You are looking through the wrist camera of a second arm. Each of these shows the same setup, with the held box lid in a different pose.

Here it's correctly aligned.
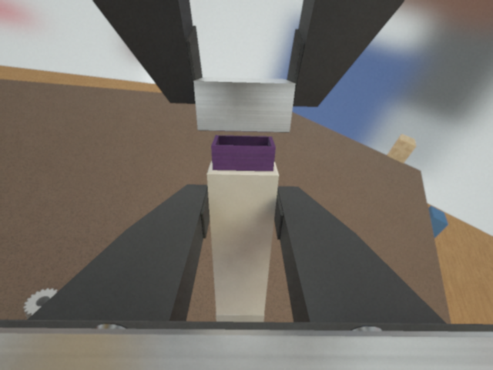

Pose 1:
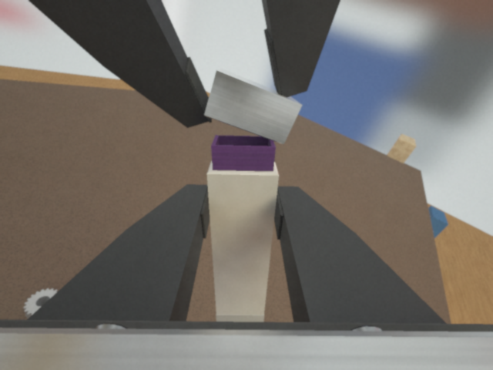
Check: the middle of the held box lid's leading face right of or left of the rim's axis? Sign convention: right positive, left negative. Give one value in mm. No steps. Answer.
+0.3
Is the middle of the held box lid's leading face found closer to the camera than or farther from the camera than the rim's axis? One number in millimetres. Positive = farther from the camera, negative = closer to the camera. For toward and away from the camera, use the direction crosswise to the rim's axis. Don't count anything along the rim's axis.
+5.3
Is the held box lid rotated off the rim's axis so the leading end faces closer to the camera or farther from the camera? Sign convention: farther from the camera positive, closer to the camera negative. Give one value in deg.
0
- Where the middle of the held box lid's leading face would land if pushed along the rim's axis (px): [244, 136]
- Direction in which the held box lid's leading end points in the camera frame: [-0.35, 0.82, 0.45]
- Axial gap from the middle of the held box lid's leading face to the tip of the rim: 4.3 mm

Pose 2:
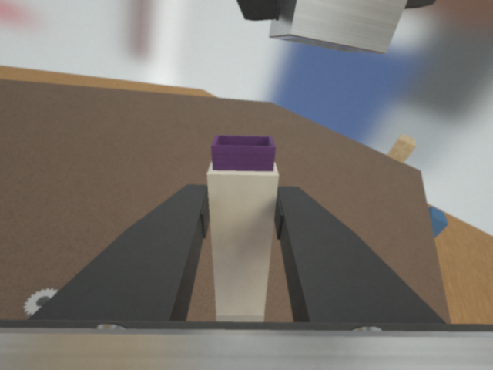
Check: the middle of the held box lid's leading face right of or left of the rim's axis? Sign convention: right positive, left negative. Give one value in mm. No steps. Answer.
+20.9
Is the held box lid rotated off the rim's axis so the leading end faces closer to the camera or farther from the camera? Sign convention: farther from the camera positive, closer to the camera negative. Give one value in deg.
+1
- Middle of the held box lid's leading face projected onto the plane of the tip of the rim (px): [307, 142]
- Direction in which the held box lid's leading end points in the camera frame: [-0.14, 0.85, 0.51]
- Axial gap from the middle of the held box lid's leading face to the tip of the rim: 27.4 mm

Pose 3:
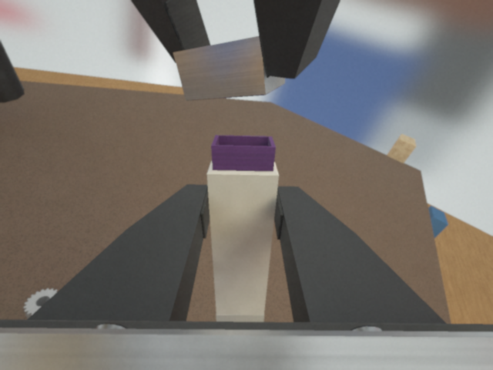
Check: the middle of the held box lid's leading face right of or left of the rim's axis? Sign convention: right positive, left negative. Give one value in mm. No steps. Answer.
-2.5
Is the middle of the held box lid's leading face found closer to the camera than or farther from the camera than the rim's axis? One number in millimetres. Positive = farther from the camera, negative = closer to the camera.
+2.9
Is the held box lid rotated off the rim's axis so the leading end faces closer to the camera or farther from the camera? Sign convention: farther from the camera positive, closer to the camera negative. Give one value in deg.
+1
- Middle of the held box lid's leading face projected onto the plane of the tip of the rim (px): [236, 138]
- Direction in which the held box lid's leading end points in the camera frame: [0.14, 0.85, 0.50]
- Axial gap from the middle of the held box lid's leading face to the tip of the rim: 14.5 mm

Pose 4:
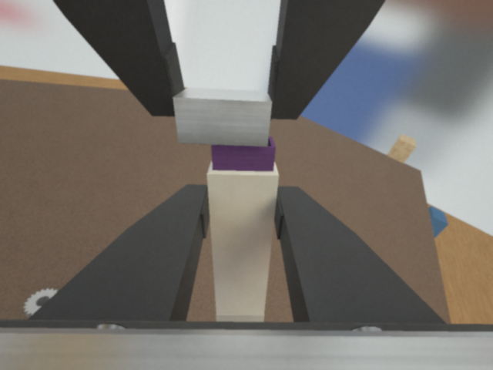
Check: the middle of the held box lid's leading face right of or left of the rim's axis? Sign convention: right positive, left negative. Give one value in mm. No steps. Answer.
-6.0
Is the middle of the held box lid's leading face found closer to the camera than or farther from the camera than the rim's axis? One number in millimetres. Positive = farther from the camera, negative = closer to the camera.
+0.4
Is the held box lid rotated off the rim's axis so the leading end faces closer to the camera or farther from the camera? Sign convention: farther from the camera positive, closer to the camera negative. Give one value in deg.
+3
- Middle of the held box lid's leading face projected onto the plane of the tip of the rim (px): [225, 140]
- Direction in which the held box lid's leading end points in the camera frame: [-0.04, 0.85, 0.52]
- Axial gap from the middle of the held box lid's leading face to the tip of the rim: 1.5 mm

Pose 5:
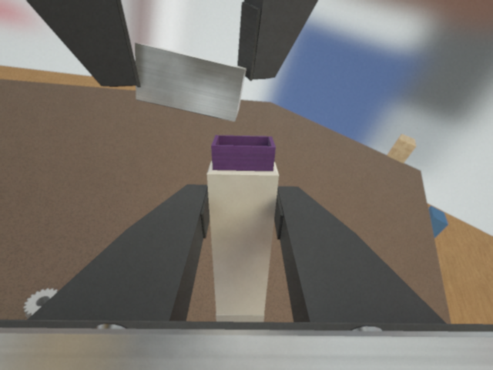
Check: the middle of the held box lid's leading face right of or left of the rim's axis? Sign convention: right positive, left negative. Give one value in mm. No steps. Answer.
-15.2
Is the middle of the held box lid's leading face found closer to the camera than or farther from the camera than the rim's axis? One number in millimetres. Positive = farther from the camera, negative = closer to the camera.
-0.4
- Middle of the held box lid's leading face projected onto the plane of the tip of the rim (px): [197, 141]
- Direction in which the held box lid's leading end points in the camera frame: [-0.21, 0.86, 0.47]
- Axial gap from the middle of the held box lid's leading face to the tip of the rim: 11.0 mm
